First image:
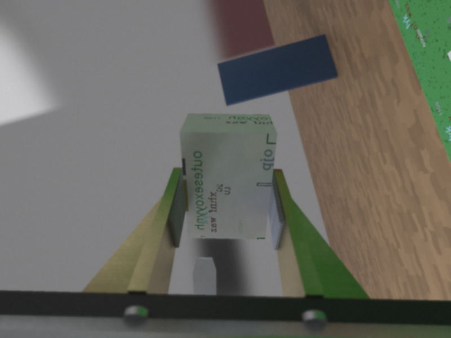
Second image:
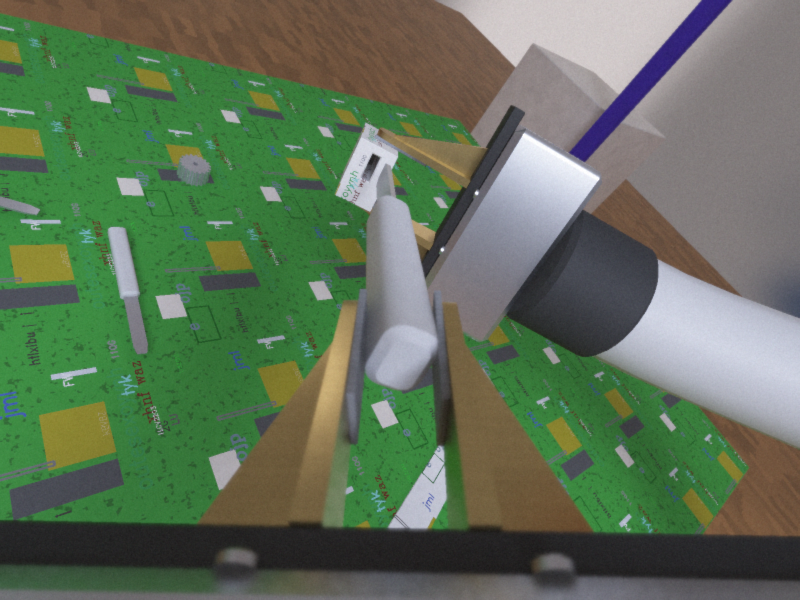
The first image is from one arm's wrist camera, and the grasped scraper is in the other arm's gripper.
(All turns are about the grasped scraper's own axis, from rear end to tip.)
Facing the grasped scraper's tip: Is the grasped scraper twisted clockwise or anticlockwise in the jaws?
Anticlockwise

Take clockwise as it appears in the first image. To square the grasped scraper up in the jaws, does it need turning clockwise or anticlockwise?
Clockwise

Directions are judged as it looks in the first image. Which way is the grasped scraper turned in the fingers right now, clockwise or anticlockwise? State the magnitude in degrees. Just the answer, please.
Anticlockwise, 26°

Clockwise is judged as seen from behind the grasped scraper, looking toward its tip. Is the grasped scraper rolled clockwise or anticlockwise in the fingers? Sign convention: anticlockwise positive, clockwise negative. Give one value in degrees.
-26
